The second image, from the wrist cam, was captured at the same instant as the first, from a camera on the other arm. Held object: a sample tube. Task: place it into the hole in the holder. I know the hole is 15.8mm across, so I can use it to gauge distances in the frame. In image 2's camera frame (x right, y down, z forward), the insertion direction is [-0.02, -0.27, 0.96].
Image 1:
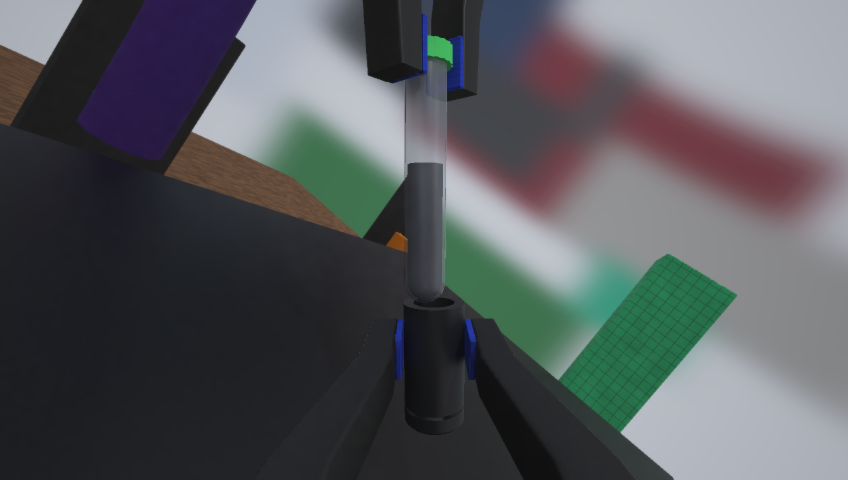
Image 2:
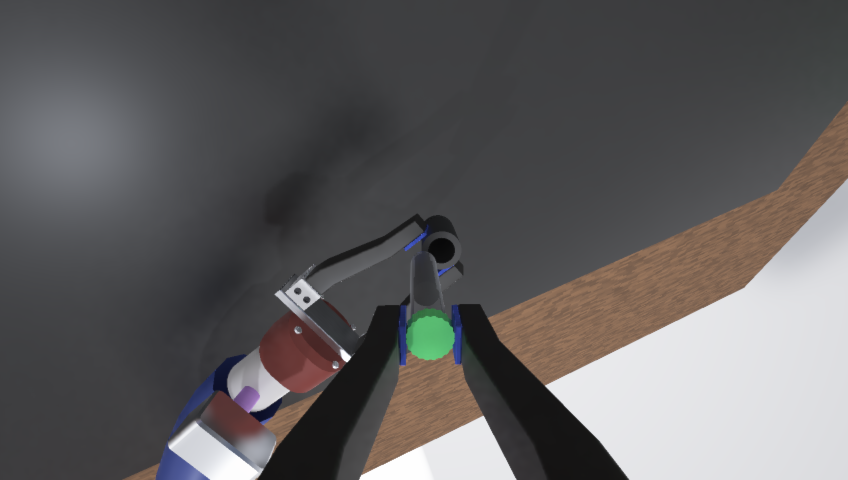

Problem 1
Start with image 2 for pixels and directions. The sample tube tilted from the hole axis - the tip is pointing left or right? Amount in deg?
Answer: Left, 0.8°

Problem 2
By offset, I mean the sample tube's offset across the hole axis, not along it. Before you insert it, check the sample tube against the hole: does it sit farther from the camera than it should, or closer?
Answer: Farther

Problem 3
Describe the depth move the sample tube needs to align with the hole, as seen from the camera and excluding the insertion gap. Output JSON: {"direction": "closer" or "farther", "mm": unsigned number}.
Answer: {"direction": "closer", "mm": 3.2}

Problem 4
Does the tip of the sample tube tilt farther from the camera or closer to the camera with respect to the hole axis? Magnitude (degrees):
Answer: Closer, 0.3°

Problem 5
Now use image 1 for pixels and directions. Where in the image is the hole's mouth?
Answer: [433, 302]

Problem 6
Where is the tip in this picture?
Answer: [424, 301]

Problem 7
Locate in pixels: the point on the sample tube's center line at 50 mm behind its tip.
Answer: [425, 157]

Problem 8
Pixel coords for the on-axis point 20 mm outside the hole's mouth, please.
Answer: [433, 250]

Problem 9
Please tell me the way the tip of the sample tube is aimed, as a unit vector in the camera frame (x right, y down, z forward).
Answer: [-0.01, 1.00, 0.08]

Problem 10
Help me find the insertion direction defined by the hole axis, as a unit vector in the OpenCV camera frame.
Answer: [0.01, 1.00, 0.08]

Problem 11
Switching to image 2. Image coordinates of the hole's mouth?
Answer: [441, 250]

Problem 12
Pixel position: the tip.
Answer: [423, 259]

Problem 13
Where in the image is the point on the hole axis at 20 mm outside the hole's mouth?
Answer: [444, 261]

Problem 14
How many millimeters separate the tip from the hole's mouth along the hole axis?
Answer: 3.0 mm

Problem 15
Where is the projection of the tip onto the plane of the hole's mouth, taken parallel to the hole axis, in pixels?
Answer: [422, 258]

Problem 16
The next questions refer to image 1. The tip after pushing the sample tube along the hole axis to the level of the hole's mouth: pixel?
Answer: [424, 310]

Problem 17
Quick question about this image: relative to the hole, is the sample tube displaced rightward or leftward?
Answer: It's displaced leftward.

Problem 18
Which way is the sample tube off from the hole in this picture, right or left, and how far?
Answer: Left, 3.4 mm

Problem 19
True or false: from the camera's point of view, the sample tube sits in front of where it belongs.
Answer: True
